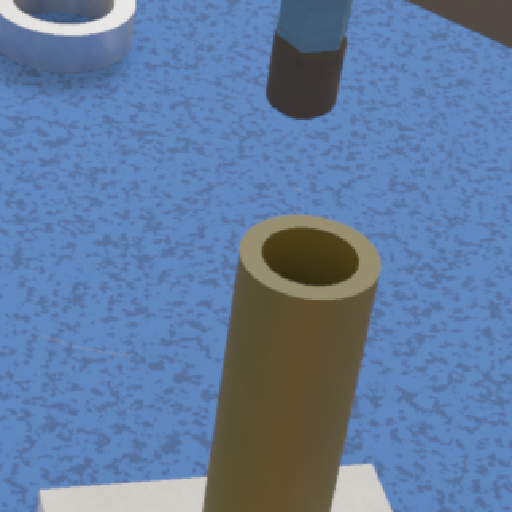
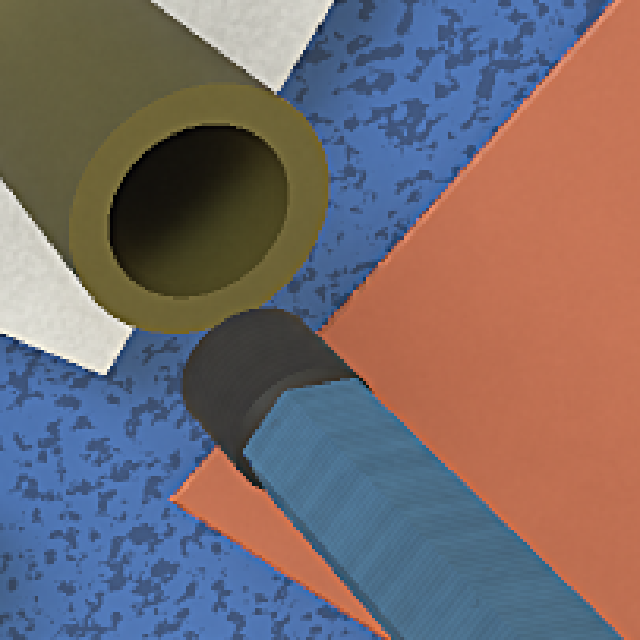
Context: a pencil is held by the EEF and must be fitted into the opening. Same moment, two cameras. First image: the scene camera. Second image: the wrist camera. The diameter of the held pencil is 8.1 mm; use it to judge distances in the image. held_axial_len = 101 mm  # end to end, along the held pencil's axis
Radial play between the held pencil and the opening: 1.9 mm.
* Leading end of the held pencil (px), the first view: (299,102)
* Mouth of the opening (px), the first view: (310,256)
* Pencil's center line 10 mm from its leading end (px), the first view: (311,31)
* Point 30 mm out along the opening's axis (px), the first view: (348,36)
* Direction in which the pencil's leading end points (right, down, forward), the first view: [-0.08, 0.65, 0.75]
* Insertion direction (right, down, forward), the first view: [-0.09, 0.76, 0.64]
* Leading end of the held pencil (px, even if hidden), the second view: (240,362)
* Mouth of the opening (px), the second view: (198,212)
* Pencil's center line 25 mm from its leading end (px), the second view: (439,574)
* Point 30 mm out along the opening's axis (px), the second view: (350,364)
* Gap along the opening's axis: 20.9 mm
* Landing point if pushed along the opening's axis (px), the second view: (149,258)
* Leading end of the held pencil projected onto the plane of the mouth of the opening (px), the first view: (276,251)

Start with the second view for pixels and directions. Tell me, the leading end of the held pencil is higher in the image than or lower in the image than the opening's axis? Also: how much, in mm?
Lower, 3.2 mm

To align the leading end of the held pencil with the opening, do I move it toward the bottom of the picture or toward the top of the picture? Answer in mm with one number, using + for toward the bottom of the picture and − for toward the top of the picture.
-3.2

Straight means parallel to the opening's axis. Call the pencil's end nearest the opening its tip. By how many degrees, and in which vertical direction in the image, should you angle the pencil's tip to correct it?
5° down

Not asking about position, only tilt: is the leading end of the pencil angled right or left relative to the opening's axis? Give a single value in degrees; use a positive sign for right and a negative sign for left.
-7

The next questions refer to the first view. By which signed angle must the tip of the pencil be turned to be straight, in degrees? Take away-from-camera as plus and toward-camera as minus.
-9°

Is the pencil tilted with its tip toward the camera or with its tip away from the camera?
It's tilted 9° with its tip away from the camera.
